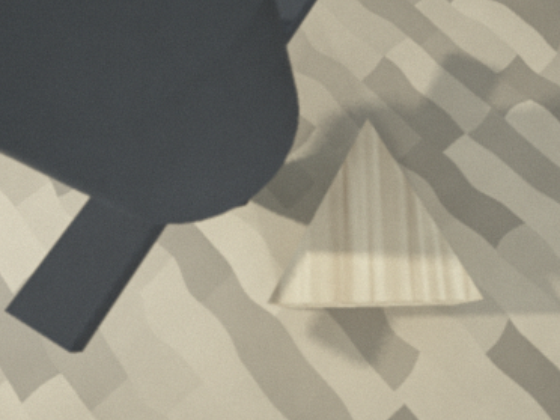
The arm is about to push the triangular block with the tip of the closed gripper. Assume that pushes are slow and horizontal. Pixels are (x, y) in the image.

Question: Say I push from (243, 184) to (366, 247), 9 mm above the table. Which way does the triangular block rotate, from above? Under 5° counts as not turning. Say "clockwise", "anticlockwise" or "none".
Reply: none
